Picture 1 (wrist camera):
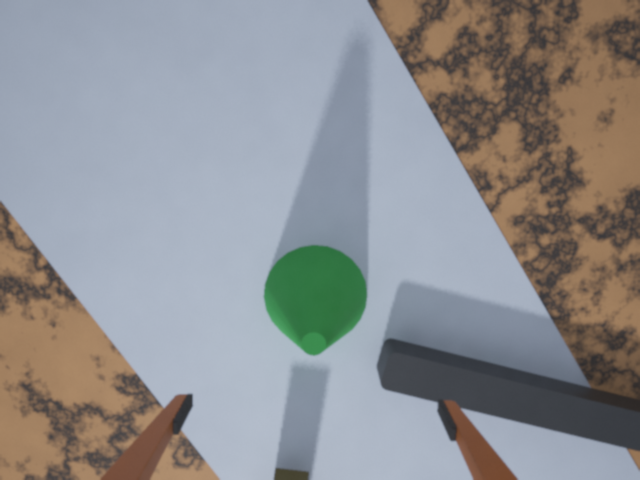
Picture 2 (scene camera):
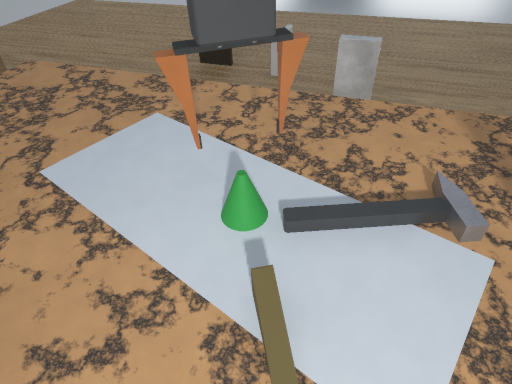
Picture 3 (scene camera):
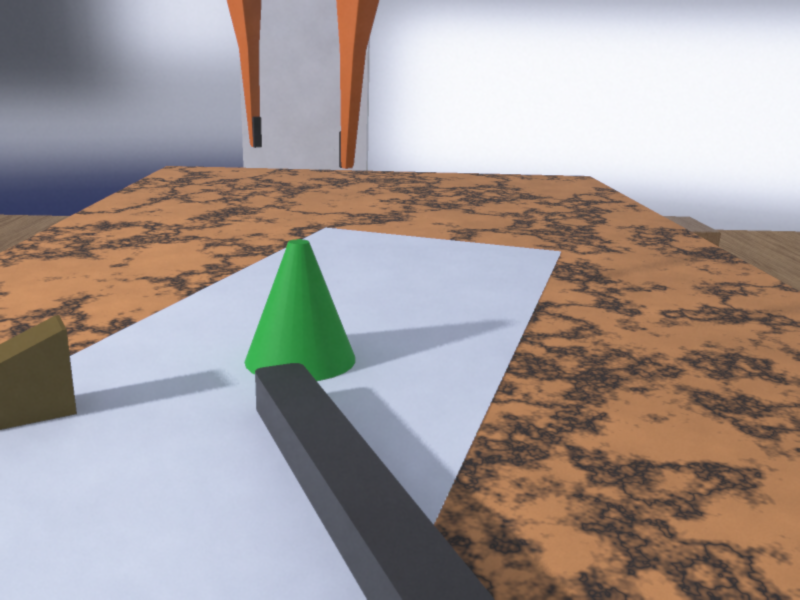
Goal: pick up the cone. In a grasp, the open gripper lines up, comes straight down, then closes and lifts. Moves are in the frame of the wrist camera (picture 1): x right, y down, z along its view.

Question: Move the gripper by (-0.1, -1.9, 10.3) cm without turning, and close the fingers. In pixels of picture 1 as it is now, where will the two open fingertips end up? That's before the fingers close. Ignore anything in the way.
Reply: (239, 307) and (390, 310)

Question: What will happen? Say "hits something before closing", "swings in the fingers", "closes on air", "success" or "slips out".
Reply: success
